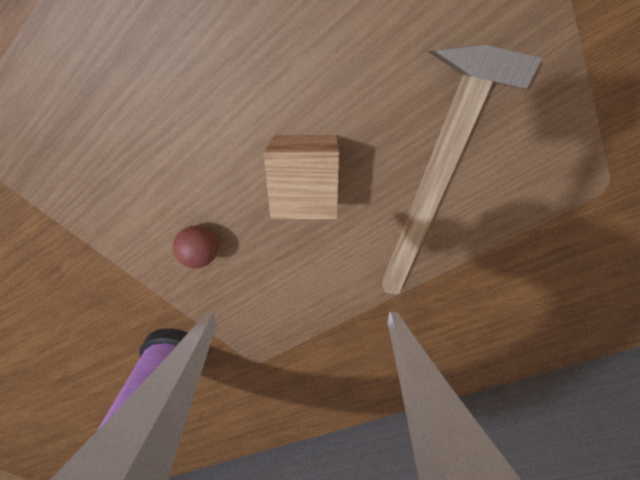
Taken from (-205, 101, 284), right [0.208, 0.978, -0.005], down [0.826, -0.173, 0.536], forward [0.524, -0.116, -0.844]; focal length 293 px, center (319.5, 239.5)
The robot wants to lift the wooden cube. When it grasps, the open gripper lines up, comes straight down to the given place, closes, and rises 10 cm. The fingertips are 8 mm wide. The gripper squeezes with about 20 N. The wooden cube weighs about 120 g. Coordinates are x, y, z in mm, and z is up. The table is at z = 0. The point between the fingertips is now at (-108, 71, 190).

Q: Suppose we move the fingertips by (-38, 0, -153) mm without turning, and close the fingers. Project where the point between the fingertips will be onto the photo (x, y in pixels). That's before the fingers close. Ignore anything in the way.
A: (301, 145)

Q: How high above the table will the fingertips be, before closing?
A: 37 mm

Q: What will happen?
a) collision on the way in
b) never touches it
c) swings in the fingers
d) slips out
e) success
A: e
